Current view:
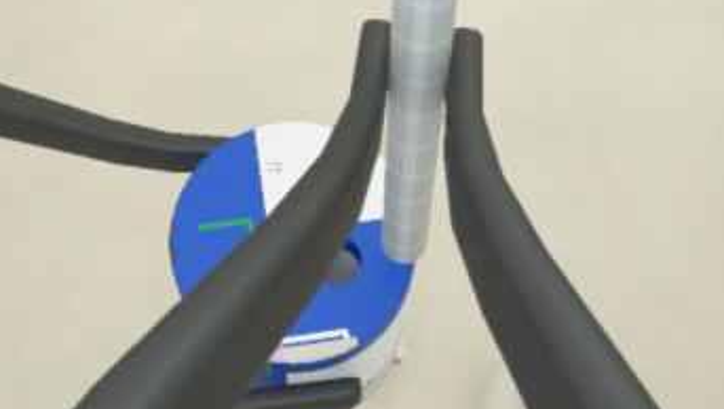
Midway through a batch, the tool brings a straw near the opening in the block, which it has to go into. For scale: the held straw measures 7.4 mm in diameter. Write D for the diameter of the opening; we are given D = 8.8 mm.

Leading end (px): (404, 241)
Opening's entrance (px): (336, 260)
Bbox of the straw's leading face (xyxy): [381, 220, 426, 263]
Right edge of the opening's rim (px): (362, 264)
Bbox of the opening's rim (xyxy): [310, 235, 362, 286]
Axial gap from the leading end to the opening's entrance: 6.9 mm
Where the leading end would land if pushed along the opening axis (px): (401, 256)
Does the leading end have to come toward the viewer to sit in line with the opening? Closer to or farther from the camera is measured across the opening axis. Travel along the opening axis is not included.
Yes
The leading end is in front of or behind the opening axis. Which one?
Behind
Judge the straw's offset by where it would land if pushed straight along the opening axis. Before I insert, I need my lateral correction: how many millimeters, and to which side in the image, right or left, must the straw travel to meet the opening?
10.9 mm, left
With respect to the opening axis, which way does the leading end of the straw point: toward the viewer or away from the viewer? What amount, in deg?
Toward, 2°
